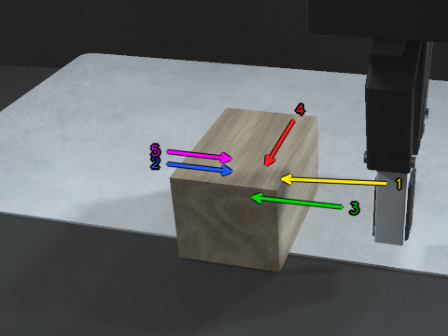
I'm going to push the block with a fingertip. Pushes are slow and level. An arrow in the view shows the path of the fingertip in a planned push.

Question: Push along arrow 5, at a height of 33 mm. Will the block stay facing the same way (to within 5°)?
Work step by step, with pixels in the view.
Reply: The push goes from [168, 151] to [229, 158].
In the view, it goes mostly right.
The center of mass is at [251, 184]. Projected to the push's height, it's at [249, 161].
The push's line passes through the center of mass.
Pushing right, through the center of mass, slides it with almost no turn.
Answer: Yes
